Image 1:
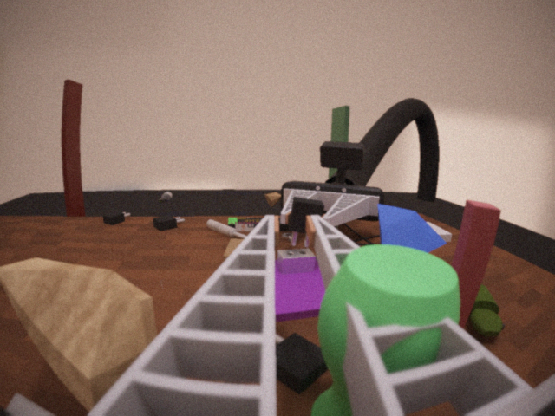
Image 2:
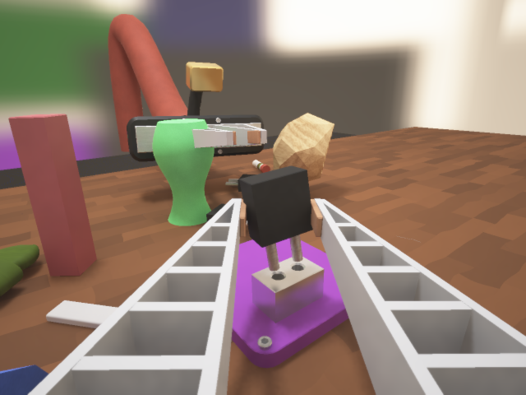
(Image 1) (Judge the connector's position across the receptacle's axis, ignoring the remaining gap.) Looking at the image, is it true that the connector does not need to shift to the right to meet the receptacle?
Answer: Yes
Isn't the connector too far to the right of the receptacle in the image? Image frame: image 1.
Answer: Yes
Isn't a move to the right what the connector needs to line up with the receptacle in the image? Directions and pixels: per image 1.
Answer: No
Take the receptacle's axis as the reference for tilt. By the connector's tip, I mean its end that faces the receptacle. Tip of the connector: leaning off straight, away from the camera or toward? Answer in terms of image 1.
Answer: Away
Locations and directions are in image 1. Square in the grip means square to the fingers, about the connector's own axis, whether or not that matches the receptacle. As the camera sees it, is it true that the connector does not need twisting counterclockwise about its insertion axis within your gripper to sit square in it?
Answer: Yes
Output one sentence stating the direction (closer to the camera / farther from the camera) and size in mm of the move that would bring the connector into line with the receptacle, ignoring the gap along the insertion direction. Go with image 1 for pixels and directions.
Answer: Move it 3 mm closer to the camera.
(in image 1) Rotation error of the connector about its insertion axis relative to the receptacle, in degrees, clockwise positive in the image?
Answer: +12
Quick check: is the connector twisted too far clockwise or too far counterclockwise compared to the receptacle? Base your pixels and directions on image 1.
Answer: clockwise
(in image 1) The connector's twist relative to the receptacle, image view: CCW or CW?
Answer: CW
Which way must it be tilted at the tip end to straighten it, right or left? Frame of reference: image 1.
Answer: right
